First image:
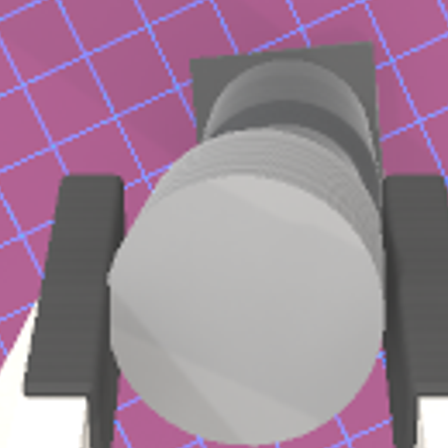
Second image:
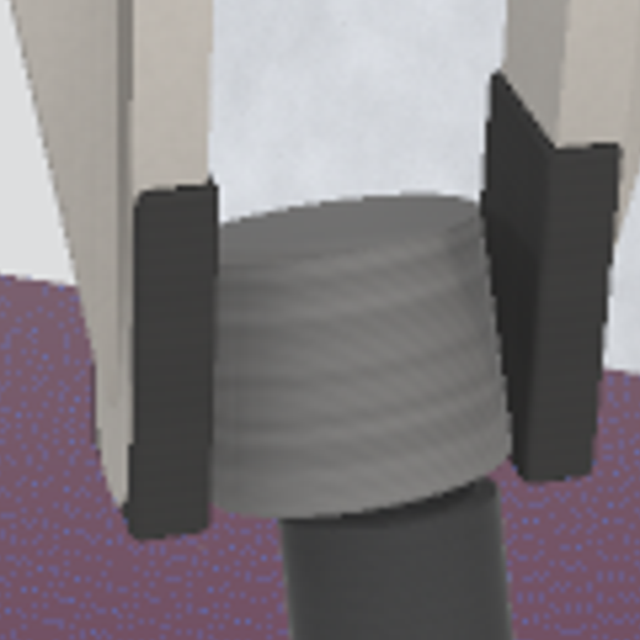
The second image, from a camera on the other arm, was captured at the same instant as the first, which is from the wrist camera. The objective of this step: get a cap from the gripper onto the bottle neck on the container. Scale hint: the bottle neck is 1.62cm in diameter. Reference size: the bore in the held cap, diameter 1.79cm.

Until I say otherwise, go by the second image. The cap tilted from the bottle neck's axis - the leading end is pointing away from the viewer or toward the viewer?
Away
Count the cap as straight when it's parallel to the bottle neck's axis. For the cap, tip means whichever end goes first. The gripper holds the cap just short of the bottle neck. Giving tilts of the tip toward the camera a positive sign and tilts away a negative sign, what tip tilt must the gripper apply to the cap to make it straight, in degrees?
+2°
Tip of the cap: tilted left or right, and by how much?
Right by 2°
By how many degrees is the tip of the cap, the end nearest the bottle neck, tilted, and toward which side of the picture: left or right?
2° to the right
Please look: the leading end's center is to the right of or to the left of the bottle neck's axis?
Left
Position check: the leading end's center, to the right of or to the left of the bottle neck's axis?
Left
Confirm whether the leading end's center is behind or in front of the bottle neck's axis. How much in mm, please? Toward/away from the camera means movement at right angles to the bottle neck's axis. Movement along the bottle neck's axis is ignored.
0 mm
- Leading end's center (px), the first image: (261, 248)
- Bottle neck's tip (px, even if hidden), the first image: (282, 244)
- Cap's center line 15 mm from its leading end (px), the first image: (247, 300)
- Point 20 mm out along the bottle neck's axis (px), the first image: (279, 309)
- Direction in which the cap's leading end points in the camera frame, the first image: [0.08, -0.16, 0.98]
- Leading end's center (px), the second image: (359, 471)
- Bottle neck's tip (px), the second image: (388, 495)
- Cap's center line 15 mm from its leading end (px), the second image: (330, 270)
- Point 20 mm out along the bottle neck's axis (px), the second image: (362, 226)
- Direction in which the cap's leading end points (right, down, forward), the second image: [0.12, 0.99, 0.12]
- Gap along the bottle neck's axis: 2 mm
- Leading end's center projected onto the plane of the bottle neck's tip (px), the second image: (362, 499)
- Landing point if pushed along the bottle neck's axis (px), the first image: (261, 242)
